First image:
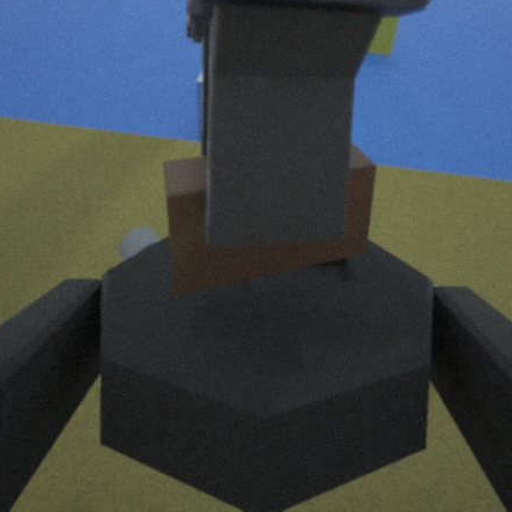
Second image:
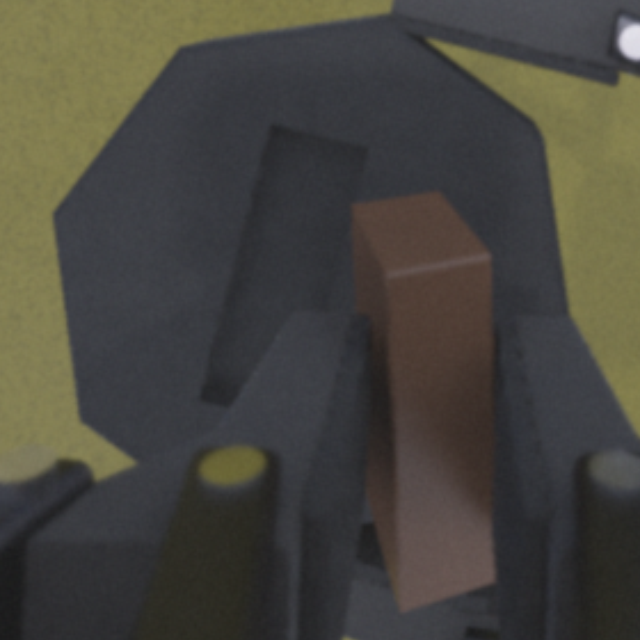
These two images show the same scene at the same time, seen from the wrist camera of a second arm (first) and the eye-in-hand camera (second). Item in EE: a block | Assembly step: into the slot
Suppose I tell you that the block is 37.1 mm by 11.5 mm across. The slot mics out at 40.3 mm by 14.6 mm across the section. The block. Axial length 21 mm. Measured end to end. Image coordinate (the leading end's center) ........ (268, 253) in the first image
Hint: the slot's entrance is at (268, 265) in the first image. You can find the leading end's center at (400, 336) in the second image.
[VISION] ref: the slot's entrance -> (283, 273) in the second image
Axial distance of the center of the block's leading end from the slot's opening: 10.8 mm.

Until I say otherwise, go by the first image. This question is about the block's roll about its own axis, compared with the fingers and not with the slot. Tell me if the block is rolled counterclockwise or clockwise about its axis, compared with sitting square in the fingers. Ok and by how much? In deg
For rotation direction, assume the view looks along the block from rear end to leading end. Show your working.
Across its leading end, its midline runs from (172, 273) to (352, 236)
Square in the fingers, that would run from (172, 267) to (355, 240)
So it's rolled about 4° counterclockwise
So: counterclockwise, 4 degrees
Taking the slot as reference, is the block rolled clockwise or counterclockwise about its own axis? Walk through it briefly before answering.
Across its leading end, its midline runs from (172, 273) to (352, 236)
Matched to the slot, that would run from (175, 252) to (361, 254)
So it's rolled about 17° counterclockwise
So: counterclockwise
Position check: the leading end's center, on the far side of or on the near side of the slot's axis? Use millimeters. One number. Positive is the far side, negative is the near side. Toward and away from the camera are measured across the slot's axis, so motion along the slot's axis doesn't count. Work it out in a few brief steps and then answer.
The first image: leading end at (268, 253), slot at (268, 265)
The second image: leading end at (400, 336), slot at (283, 273)
Let g be the gap along the axis, d the offset away from the first image's camera, and s the offset to the right in the first image
s ≈ -0.1 mm
In the first image it looks 2.1 mm out along the axis: 0.9 g + 0.43 d = 2.1
In the second image it looks 17.3 mm across the axis (right is positive): -0.97 d - 0.25 s = 17.3
Solving: g = 10.8 mm, d = -17.8 mm
So: -17.8
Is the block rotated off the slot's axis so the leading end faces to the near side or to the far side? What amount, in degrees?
far side, 17 degrees
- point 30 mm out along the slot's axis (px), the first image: (272, 142)
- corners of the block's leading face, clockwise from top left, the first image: (170, 252), (341, 219), (366, 254), (174, 297)
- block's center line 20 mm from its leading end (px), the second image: (444, 430)
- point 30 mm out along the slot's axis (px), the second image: (226, 377)
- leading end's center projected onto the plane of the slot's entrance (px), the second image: (405, 302)
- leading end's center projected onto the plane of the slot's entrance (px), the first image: (267, 306)
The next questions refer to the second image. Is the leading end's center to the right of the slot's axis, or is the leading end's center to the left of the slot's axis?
right
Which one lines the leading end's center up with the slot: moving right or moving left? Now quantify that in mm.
left, 17.8 mm
